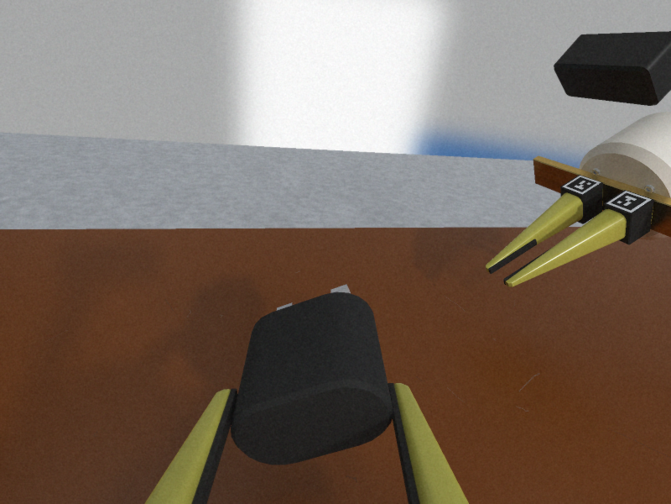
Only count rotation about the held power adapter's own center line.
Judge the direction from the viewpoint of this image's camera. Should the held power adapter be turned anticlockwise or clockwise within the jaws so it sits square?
clockwise
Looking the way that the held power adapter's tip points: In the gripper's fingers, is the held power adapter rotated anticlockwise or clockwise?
anticlockwise
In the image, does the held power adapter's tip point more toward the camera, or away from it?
away
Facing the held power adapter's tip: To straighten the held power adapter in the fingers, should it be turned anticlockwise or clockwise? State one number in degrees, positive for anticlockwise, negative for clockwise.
+19
